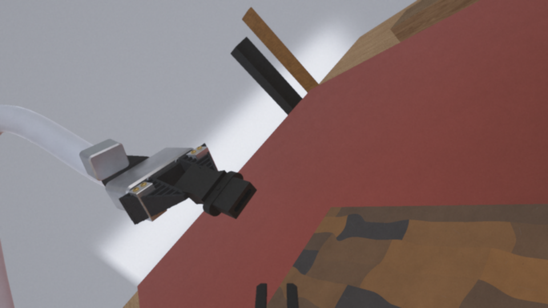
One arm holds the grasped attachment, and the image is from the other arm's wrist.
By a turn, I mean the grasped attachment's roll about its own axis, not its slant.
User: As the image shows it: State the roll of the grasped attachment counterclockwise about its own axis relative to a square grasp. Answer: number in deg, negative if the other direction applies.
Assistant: 20
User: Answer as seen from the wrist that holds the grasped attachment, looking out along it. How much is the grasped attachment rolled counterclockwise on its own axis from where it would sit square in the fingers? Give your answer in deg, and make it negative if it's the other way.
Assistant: -20
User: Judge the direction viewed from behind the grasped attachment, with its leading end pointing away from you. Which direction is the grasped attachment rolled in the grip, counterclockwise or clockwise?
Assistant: clockwise
